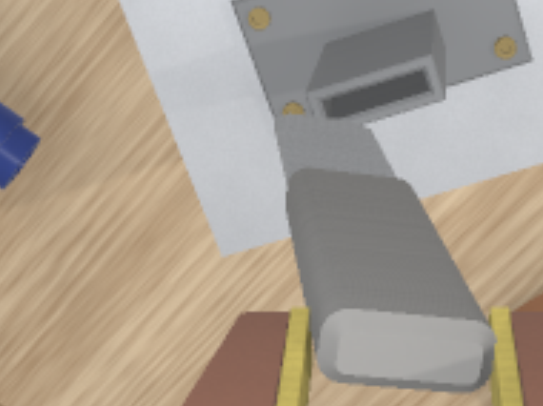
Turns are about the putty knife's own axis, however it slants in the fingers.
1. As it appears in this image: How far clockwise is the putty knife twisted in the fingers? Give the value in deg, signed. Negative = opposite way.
9.0

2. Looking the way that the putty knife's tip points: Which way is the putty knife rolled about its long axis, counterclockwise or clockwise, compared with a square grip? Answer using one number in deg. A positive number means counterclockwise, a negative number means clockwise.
-9.0
